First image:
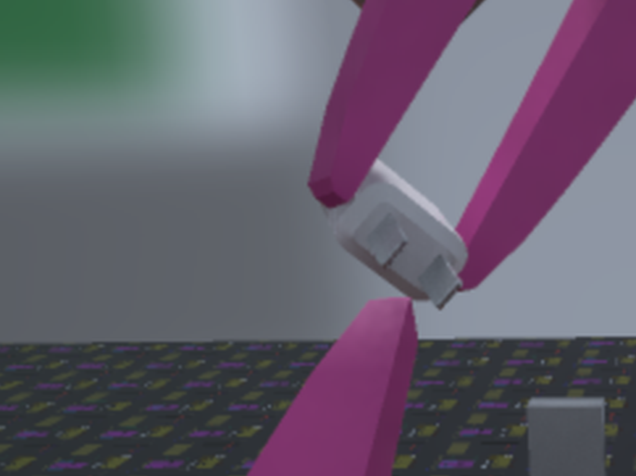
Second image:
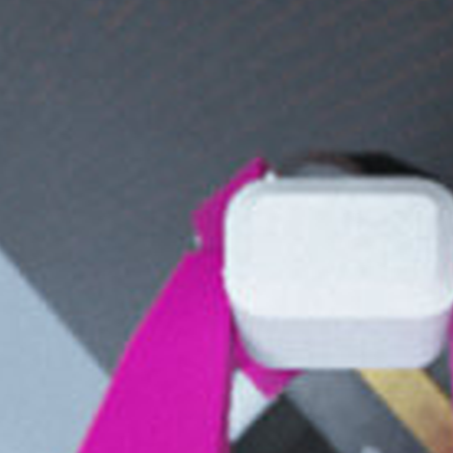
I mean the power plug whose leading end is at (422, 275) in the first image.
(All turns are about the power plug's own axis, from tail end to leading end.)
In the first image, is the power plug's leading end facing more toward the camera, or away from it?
Toward
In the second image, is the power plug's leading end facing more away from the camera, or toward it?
Away
